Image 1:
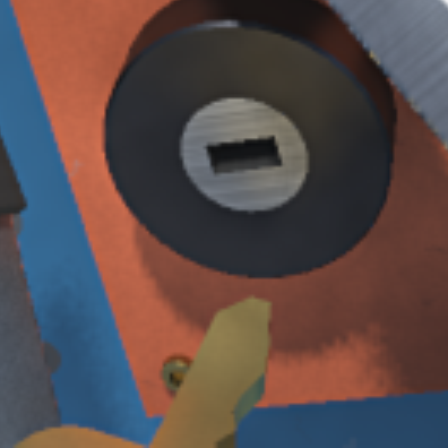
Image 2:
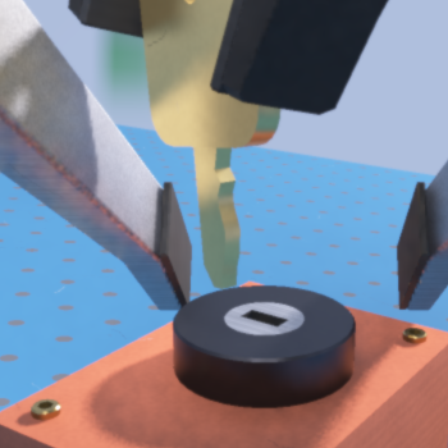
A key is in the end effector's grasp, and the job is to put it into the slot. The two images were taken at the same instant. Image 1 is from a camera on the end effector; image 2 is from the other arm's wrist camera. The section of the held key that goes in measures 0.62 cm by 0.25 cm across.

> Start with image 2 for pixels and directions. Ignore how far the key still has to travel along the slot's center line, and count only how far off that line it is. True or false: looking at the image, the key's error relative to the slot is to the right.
False
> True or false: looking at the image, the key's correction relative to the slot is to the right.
True
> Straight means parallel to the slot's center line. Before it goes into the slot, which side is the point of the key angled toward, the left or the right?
It's angled toward the right.
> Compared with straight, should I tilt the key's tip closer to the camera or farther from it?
Farther from the camera.
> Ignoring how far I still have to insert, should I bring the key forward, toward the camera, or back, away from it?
I should bring it back.
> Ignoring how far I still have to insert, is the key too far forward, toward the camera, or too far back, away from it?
It's too far forward.
